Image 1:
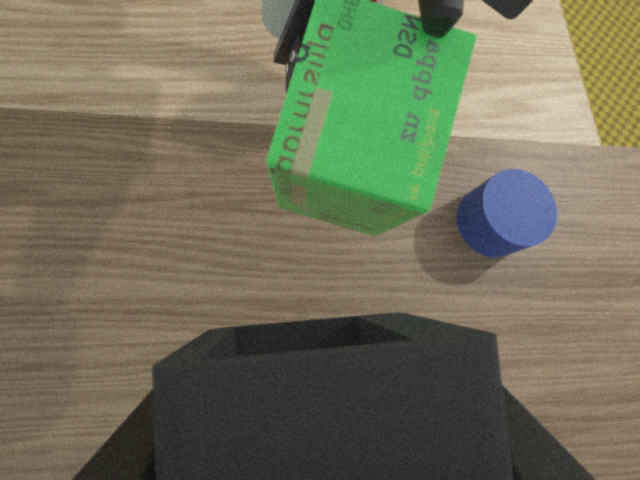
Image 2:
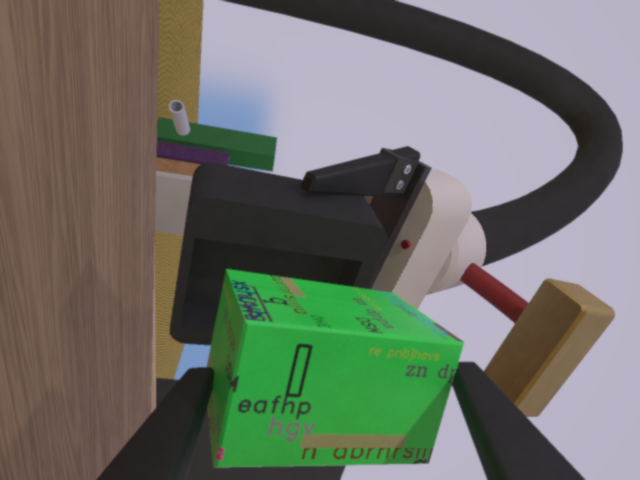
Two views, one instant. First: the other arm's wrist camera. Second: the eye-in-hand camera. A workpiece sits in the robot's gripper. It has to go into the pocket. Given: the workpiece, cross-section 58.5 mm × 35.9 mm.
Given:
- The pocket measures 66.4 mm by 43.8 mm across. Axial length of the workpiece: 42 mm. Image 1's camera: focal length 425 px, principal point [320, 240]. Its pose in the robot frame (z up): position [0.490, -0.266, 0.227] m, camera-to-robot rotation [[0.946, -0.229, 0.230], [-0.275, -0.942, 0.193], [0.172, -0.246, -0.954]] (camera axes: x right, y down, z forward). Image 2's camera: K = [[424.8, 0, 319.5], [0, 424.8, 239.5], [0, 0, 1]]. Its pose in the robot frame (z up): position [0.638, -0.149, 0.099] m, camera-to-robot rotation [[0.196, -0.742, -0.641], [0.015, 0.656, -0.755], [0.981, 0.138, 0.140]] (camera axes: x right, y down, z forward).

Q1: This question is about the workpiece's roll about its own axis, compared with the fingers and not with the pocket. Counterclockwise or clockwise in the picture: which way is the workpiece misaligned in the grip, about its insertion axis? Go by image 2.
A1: clockwise
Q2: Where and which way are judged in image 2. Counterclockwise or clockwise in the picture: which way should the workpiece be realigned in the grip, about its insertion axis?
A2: counterclockwise
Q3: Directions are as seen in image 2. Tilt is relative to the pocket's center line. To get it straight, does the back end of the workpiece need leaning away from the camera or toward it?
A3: Away from the camera
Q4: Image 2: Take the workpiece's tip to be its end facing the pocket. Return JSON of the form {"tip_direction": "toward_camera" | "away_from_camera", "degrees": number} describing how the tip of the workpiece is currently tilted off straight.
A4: {"tip_direction": "away_from_camera", "degrees": 18}
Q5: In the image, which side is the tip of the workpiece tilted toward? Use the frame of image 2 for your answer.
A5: Left
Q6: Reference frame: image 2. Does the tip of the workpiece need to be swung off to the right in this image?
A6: Yes.
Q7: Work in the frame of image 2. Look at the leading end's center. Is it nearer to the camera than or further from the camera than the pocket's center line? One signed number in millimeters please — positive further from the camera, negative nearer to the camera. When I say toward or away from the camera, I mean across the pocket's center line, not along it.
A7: -8.7
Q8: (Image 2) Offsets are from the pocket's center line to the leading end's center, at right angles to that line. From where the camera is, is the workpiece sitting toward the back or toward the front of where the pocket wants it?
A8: front
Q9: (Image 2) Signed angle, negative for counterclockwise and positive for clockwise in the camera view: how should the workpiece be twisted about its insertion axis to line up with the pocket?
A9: -2°
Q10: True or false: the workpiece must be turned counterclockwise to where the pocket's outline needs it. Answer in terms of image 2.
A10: True
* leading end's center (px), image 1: [335, 210]
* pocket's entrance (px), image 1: [301, 331]
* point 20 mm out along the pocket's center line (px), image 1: [296, 260]
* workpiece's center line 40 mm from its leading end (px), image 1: [373, 77]
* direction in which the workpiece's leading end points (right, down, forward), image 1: [-0.28, 0.96, -0.09]
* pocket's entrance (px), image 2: [271, 294]
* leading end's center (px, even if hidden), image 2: [303, 332]
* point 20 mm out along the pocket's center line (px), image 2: [276, 329]
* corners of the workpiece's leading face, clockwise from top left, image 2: [228, 271], [389, 293], [366, 383], [207, 374]
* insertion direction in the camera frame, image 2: [-0.18, -0.53, 0.83]
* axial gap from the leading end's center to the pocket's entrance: 32.9 mm
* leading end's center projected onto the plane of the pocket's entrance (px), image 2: [290, 273]
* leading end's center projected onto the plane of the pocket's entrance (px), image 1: [344, 330]
